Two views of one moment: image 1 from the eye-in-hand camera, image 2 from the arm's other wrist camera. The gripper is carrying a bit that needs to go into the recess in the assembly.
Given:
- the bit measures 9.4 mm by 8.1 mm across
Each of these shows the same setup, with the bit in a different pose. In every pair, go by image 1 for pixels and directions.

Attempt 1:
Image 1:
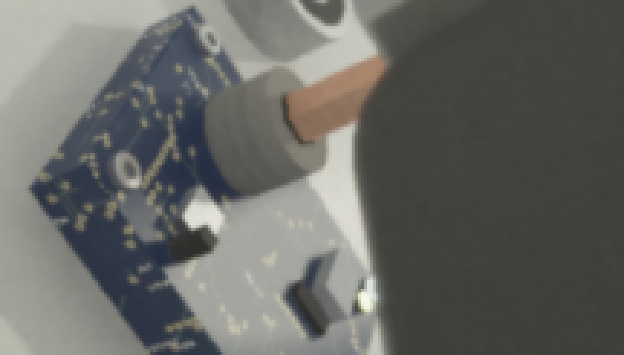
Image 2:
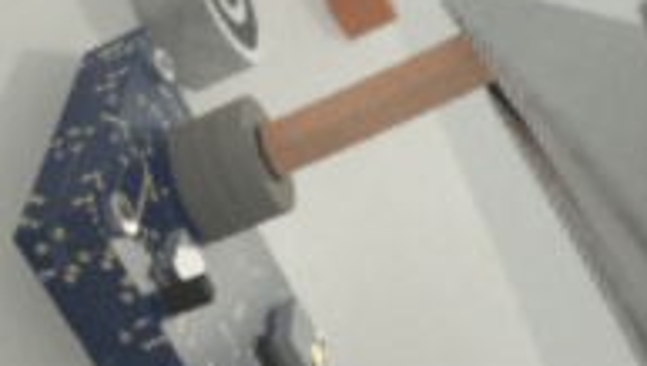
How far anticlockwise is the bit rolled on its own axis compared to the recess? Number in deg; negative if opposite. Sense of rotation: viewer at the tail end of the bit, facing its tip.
0

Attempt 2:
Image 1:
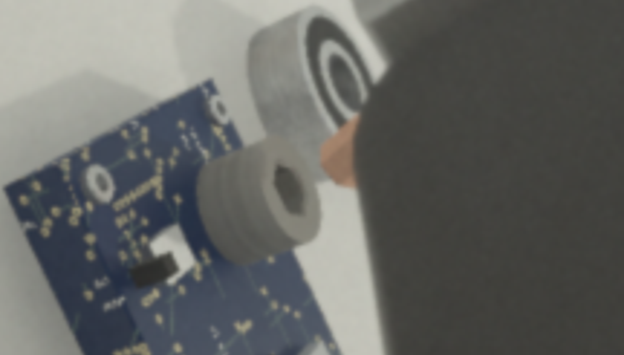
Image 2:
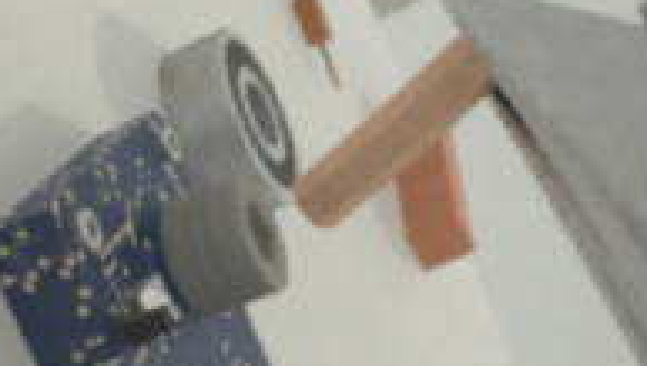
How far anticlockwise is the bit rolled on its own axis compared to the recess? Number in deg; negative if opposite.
-2
